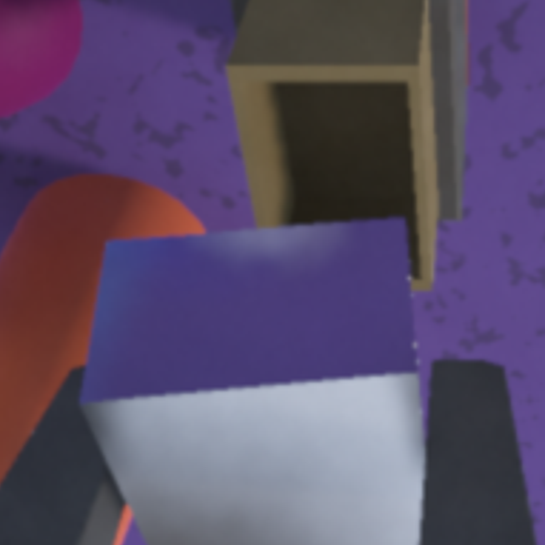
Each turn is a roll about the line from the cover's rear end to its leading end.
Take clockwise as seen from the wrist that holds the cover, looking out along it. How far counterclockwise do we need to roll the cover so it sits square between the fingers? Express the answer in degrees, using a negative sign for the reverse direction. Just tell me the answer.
0

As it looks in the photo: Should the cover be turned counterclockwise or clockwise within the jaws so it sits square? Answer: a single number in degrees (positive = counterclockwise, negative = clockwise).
0
